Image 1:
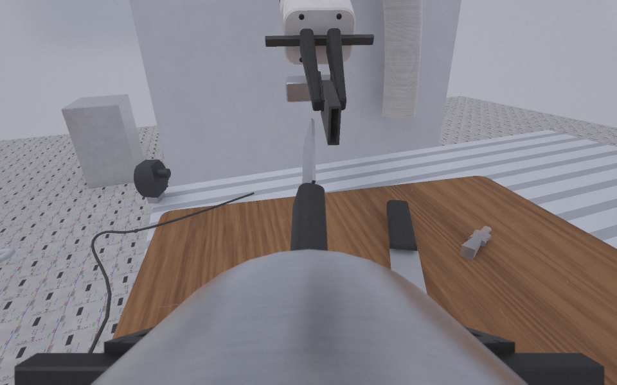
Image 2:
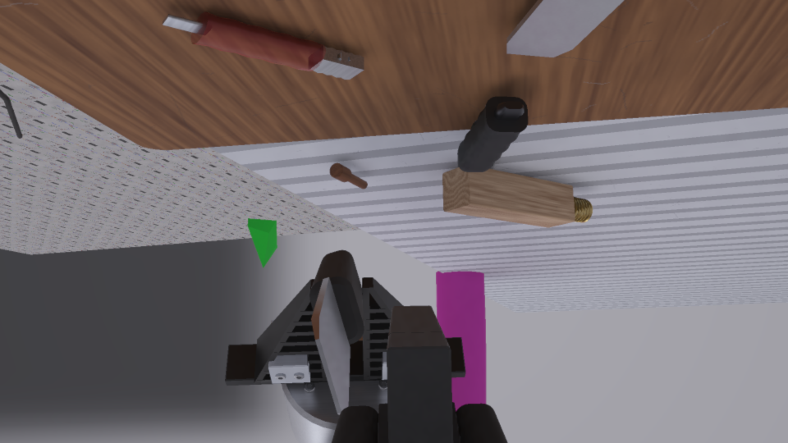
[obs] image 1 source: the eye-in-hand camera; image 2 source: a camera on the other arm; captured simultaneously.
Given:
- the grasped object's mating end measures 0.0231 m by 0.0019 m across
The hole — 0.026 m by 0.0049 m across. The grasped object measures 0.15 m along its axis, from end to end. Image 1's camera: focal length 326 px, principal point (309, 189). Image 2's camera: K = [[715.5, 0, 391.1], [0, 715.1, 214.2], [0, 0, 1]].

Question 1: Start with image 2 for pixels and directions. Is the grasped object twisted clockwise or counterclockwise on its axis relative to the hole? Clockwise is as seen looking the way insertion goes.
Clockwise

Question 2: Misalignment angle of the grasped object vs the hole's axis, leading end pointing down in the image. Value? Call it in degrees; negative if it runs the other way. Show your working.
Leading end at (328, 376)
50 mm back along its center line: (335, 326)
If it were straight, that would be at (346, 342)
The difference has a component of 16.0 px up in the image
At about 3.53 px/mm, that's 16.0 / 3.53 = 4.5 mm
Its tail end leans asin(4.5 / 50) = 5° that way, so its leading end points down in the image
=> 5

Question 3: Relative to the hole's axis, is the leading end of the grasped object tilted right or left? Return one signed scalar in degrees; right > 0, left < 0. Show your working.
Leading end at (328, 376)
50 mm back along its center line: (335, 326)
If it were straight, that would be at (346, 342)
The difference has a component of 11.1 px left
At about 3.51 px/mm, that's 11.1 / 3.51 = 3.2 mm
Its tail end leans asin(3.2 / 50) = 4° that way, so its leading end points right
=> 4

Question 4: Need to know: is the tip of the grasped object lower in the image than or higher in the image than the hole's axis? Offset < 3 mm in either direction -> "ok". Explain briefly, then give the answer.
Leading end at (328, 376), hole at (413, 376)
Gap along the axis ≈ 3.4 mm
Pushed straight in, it lands at (326, 379)
Its miss has a component of 3.1 px down in the image
Scale that way ≈ 4.8 px/mm
Offset = 3.1 / 4.8 = 0.6 mm
=> ok

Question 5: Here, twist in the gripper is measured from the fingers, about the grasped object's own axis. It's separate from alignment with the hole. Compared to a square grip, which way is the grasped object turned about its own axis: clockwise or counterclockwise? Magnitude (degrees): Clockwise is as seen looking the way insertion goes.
Clockwise, 15°
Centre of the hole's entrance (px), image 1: (334, 126)
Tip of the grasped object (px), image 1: (308, 129)
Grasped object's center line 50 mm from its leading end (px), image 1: (308, 174)
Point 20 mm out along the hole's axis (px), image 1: (338, 139)
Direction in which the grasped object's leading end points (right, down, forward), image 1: [0.00, -0.66, 0.75]
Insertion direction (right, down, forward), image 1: [-0.06, -0.59, 0.81]
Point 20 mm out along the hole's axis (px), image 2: (412, 360)
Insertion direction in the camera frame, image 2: [-0.01, -0.03, -1.00]
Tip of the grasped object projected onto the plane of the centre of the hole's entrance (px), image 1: (308, 126)

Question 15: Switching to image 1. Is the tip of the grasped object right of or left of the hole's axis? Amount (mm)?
Left, 17.8 mm

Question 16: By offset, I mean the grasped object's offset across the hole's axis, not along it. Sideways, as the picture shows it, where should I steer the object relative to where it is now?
Further right
